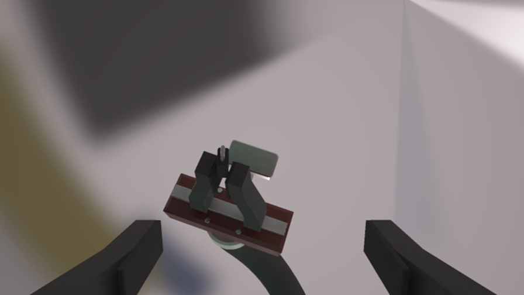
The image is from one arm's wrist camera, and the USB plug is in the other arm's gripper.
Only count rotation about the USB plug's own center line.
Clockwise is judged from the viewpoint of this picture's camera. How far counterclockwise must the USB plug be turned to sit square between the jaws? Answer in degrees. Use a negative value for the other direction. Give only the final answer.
-19

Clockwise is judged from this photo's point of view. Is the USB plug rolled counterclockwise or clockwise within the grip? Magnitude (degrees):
Counterclockwise, 19°
